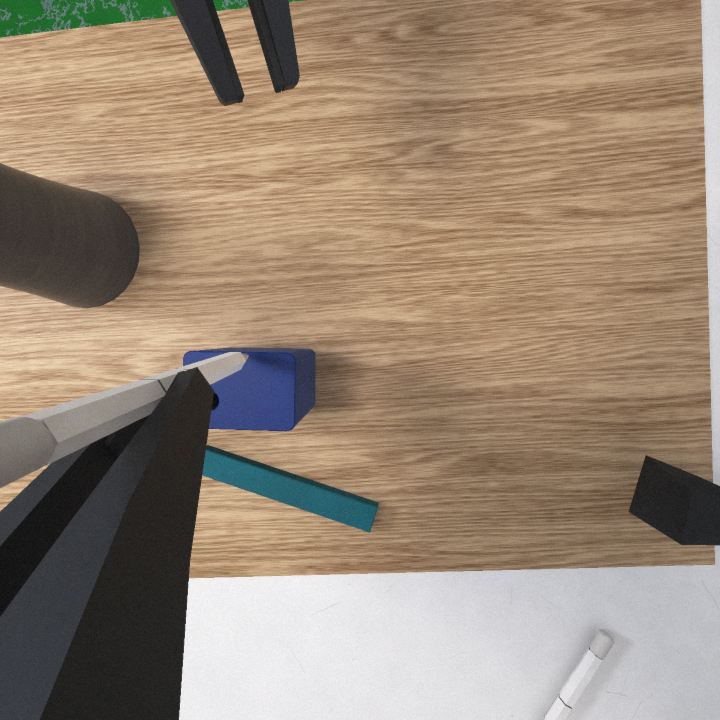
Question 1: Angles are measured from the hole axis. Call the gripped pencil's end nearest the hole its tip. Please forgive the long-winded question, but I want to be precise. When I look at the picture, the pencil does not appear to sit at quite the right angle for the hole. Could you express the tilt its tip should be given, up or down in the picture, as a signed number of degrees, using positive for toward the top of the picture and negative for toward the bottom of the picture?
-4°
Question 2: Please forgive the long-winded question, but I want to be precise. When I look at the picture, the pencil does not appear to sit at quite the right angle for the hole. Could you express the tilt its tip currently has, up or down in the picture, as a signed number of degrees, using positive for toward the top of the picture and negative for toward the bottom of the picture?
+4°
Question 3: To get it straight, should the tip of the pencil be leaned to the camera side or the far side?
Lean it 3° to the camera side.
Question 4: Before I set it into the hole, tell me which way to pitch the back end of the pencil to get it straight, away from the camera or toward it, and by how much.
Away from the camera by 3°
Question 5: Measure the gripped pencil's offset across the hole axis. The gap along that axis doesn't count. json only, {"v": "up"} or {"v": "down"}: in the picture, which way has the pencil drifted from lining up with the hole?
{"v": "up"}
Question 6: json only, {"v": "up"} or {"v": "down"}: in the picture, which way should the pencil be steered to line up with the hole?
{"v": "down"}
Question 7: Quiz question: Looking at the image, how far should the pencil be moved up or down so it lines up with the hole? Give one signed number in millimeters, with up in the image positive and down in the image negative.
-16 mm
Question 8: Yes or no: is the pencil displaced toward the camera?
Yes
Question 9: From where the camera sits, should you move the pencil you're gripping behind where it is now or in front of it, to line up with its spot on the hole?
Behind
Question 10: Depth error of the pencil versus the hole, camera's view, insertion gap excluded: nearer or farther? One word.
nearer
